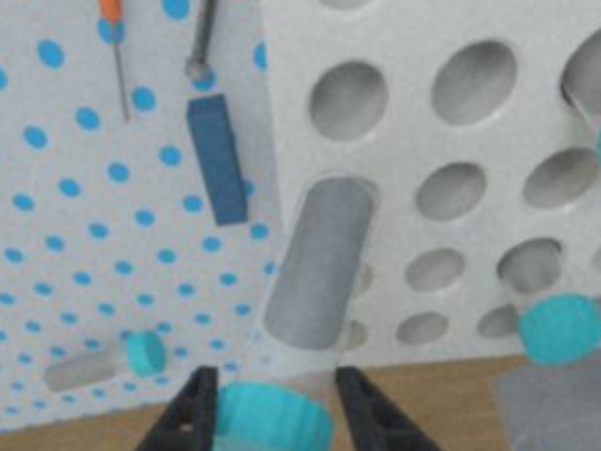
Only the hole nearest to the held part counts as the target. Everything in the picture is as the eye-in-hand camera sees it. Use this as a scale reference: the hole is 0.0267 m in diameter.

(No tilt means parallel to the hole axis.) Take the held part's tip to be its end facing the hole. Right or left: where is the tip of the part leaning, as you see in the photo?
right

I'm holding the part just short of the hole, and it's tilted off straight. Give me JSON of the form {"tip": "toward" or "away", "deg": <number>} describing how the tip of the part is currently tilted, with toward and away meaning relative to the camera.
{"tip": "toward", "deg": 4}

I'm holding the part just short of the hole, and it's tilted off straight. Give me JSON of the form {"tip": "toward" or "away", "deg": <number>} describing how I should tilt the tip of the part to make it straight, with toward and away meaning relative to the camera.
{"tip": "away", "deg": 4}

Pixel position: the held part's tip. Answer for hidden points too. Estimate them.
[340, 200]

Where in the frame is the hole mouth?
[349, 107]

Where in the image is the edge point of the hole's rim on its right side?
[389, 93]

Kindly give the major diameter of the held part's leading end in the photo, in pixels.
72

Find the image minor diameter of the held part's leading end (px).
55

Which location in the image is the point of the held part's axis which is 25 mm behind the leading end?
[319, 268]

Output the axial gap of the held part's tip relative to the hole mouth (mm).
48.2

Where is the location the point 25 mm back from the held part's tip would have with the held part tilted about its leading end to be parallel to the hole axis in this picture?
[350, 259]

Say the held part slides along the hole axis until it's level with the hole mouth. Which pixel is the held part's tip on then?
[325, 113]

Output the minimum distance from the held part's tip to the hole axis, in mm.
7.9
